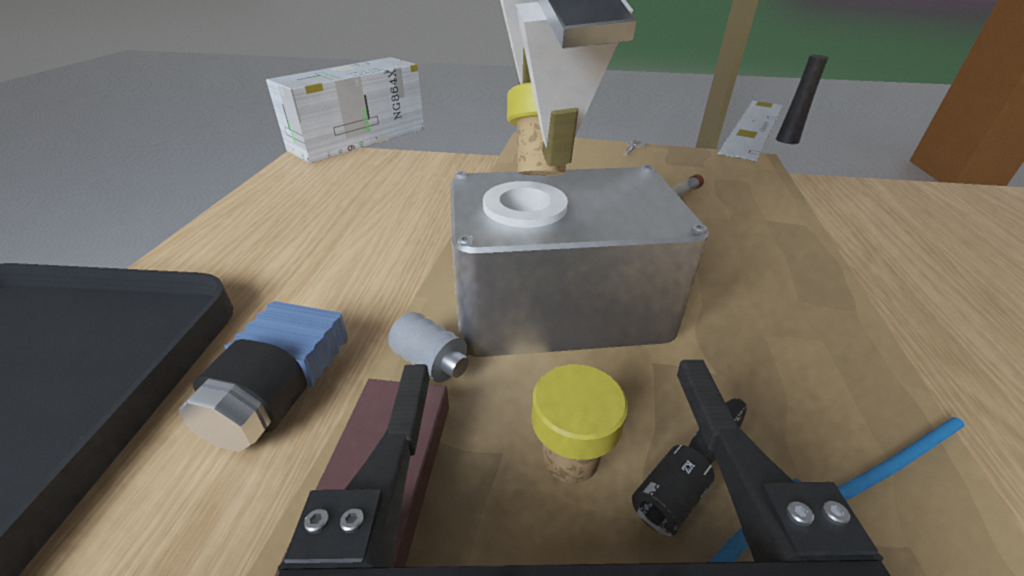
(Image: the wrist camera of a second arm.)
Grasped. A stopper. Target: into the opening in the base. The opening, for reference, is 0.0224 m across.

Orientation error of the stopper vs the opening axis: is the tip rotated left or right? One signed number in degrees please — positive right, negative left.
1

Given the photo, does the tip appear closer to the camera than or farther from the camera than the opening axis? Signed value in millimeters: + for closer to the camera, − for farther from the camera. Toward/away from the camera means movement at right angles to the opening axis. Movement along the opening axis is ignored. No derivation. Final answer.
-7.3

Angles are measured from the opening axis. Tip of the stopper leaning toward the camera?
Yes

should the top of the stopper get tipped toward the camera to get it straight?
yes

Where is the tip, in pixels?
(541, 173)

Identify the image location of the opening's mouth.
(525, 199)

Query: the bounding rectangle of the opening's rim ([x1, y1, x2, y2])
[499, 187, 551, 211]

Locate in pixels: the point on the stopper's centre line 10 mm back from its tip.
(542, 149)

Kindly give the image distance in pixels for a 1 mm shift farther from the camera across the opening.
1.1

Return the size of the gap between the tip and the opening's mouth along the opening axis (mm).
8.9

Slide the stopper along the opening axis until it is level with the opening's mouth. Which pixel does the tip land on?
(540, 192)
